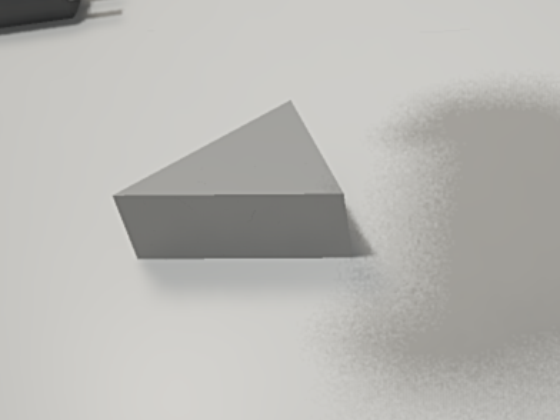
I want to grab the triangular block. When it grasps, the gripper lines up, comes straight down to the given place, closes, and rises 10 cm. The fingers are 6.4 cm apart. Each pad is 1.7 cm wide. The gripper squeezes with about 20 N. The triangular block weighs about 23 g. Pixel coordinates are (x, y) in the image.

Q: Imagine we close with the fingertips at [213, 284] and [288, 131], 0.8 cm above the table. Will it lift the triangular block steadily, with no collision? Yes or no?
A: Yes
